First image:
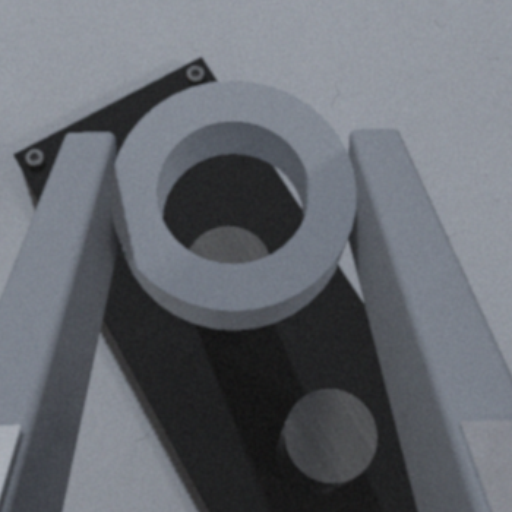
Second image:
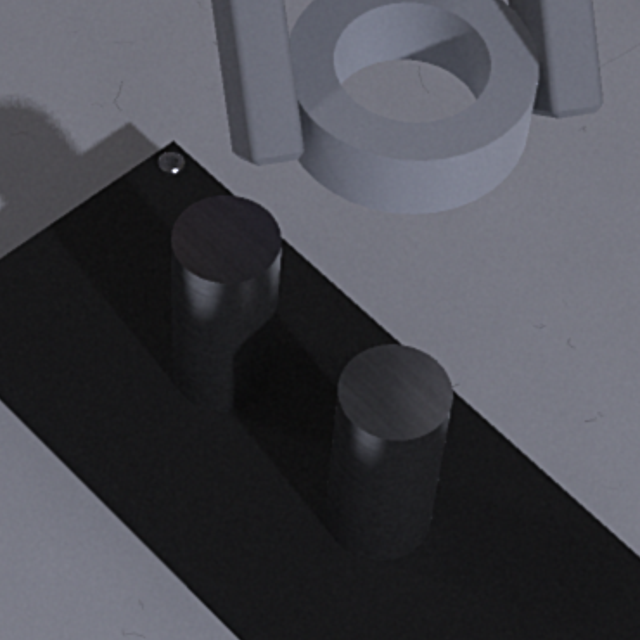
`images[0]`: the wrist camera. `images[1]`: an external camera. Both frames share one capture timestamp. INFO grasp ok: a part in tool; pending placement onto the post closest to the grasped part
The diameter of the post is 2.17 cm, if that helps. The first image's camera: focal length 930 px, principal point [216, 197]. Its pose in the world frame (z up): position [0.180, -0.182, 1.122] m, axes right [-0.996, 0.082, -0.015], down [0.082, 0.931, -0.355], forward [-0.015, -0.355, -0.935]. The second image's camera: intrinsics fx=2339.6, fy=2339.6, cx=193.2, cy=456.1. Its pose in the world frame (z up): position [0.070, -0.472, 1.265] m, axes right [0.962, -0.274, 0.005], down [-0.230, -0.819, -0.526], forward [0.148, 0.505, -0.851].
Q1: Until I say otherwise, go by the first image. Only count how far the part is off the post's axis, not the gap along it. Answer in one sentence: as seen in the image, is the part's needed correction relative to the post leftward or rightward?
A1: Its needed correction is leftward.
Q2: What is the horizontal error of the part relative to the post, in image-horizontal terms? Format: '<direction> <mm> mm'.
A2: right 1.1 mm
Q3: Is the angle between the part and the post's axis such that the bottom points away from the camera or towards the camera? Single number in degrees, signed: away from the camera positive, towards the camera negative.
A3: 0
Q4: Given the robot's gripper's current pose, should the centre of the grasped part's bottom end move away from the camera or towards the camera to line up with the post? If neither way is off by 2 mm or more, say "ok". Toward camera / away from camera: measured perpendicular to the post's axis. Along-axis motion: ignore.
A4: away
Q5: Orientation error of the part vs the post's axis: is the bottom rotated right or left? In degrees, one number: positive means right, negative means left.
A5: 0
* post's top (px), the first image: [228, 267]
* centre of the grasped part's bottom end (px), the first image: [232, 218]
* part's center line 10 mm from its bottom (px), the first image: [233, 198]
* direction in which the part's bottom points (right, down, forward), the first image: [0.02, 0.36, 0.93]
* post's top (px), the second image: [395, 391]
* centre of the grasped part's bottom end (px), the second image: [405, 117]
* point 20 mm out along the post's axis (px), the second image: [404, 331]
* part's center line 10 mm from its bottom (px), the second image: [410, 77]
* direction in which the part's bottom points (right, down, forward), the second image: [-0.01, 0.53, 0.85]
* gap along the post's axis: 67.3 mm
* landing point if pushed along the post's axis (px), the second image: [376, 346]
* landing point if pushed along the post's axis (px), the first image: [232, 309]
